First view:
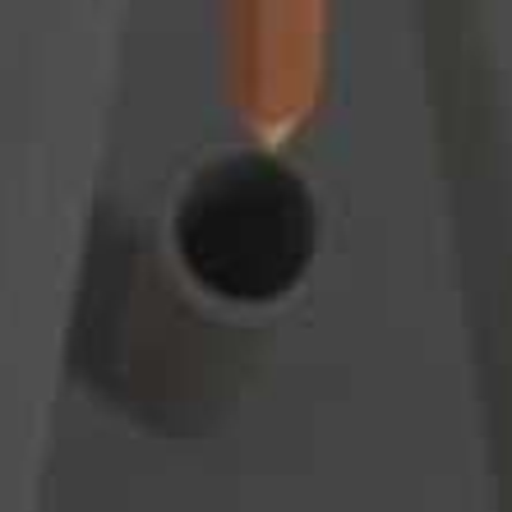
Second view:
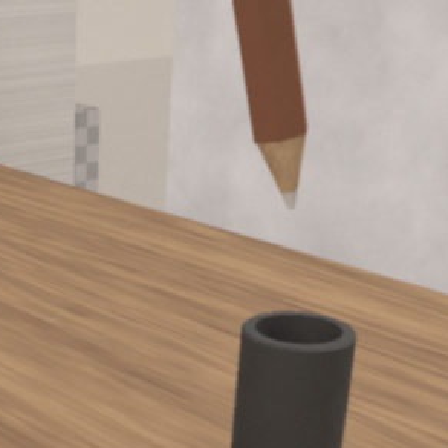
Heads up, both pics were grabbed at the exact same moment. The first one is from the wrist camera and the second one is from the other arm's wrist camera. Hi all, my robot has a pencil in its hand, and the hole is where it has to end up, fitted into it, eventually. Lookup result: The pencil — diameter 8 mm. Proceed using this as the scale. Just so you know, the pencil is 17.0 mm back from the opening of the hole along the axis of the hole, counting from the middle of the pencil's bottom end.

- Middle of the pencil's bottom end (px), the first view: [270, 143]
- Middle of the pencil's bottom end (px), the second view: [291, 208]
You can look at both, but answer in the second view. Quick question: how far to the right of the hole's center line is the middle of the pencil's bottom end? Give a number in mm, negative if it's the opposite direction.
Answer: -3
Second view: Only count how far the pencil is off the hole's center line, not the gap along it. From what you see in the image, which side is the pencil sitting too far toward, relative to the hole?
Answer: The left
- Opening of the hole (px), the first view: [247, 226]
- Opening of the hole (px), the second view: [298, 328]
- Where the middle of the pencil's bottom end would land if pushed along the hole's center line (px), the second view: [279, 324]
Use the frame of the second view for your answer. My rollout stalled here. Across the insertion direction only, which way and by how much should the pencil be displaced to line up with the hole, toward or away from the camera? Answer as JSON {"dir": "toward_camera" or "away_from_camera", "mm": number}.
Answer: {"dir": "toward_camera", "mm": 1}
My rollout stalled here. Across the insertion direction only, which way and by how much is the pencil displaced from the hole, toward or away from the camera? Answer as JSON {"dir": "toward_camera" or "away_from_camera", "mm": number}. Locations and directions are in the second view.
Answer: {"dir": "away_from_camera", "mm": 1}
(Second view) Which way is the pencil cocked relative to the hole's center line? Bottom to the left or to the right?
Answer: Right
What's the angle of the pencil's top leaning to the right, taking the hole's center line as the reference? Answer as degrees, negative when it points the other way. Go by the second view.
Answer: -13
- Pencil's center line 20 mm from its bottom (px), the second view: [270, 61]
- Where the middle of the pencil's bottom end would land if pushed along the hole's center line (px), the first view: [249, 192]
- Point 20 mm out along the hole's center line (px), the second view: [313, 190]
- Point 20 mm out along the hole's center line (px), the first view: [272, 171]
